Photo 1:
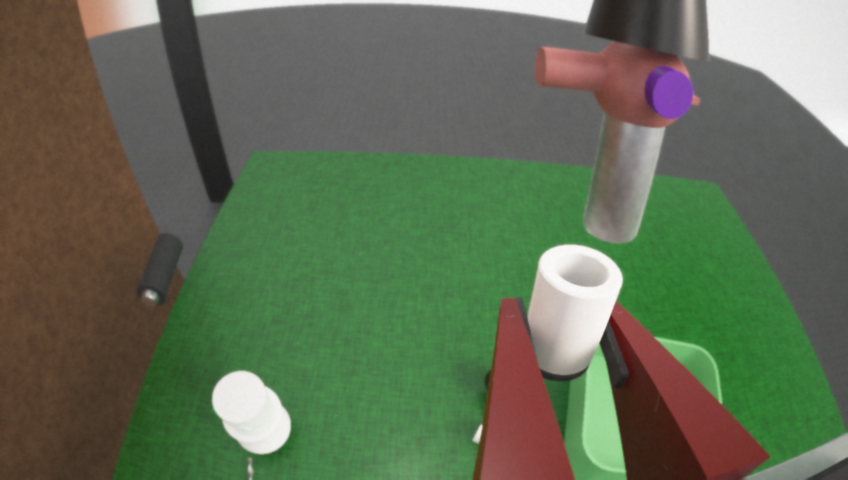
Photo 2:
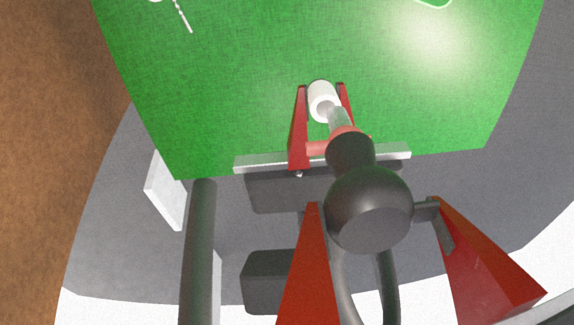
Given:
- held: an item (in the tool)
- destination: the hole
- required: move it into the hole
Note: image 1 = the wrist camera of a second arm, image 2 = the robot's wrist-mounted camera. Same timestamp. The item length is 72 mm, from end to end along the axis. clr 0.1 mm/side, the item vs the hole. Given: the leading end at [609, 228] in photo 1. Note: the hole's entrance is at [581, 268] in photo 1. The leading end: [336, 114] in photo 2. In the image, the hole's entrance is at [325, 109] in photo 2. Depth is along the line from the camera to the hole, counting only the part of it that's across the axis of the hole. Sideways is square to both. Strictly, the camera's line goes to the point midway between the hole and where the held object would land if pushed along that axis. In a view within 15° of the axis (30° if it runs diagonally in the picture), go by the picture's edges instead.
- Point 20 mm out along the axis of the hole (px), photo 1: [605, 168]
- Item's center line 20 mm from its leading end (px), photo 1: [634, 120]
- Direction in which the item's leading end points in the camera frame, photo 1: [-0.01, 0.84, 0.55]
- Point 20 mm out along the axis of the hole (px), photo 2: [332, 129]
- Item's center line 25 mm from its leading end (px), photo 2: [346, 142]
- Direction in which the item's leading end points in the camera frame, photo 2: [-0.02, -0.61, 0.80]
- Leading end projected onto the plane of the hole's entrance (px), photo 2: [333, 106]
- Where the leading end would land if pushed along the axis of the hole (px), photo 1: [598, 265]

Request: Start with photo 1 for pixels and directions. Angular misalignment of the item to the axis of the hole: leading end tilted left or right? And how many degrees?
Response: 0°

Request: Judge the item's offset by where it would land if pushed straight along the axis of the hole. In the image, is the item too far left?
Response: No

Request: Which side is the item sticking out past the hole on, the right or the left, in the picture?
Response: right

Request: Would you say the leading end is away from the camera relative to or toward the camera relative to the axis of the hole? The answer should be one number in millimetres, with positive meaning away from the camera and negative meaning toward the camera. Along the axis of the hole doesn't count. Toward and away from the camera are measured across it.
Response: 3
